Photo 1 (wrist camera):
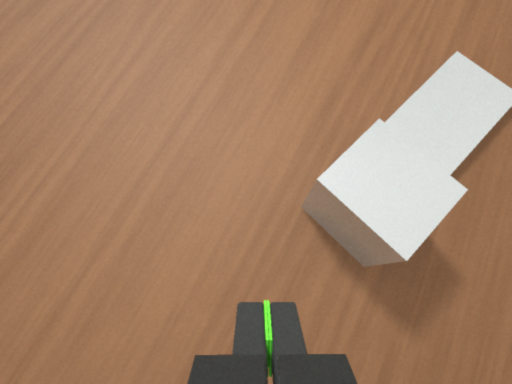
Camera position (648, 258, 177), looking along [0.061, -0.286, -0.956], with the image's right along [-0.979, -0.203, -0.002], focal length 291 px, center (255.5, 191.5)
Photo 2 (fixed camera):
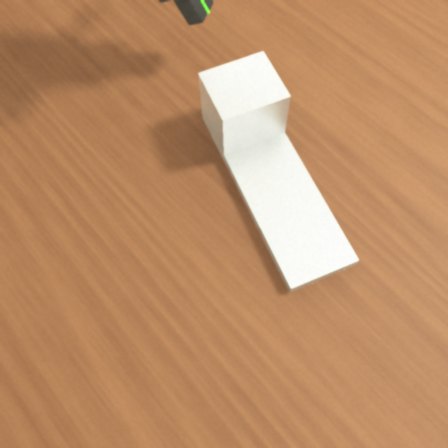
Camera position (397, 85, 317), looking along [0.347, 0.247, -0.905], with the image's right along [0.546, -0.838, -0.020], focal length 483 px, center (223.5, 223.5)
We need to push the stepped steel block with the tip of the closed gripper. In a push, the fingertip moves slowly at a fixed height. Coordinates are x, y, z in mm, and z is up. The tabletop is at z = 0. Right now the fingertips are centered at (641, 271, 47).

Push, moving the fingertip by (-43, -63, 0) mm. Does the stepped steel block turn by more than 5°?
No.

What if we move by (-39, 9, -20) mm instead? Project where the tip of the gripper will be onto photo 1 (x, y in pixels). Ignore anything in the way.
(343, 350)

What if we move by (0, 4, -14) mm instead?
(263, 321)

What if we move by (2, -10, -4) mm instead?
(265, 290)

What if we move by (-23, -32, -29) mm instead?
(319, 257)

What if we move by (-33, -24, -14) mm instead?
(342, 275)

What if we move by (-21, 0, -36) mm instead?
(303, 317)
